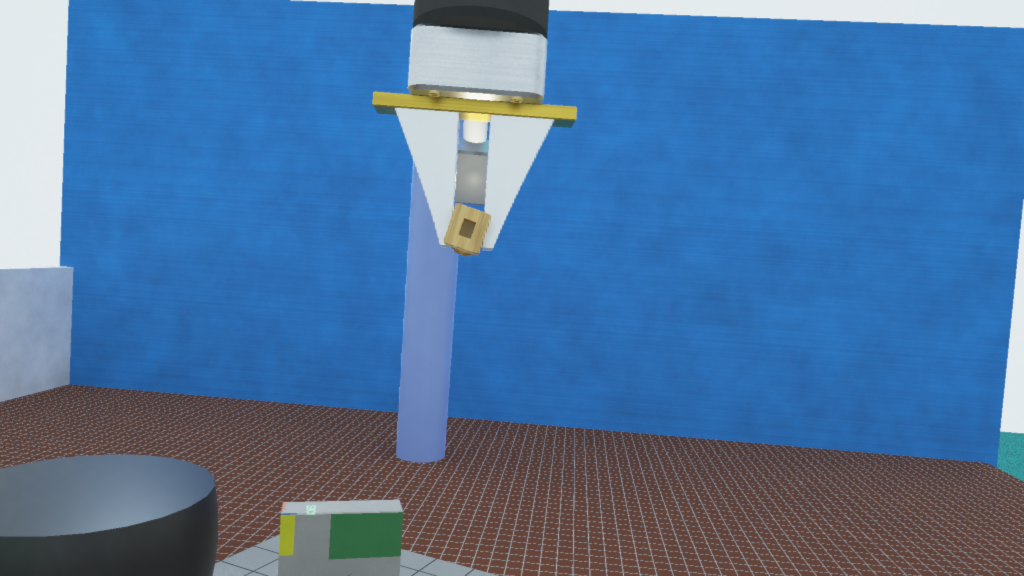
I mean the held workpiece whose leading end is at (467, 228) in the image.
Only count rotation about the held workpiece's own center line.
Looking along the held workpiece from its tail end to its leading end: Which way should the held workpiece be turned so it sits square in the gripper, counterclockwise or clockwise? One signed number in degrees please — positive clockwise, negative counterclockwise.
+15
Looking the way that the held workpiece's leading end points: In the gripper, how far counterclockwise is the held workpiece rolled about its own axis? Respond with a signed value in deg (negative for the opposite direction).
+15
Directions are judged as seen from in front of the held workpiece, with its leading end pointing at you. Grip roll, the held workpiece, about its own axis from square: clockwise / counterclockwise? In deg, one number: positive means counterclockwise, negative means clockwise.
-15
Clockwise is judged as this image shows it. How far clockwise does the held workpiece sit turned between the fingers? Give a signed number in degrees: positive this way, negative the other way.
+15
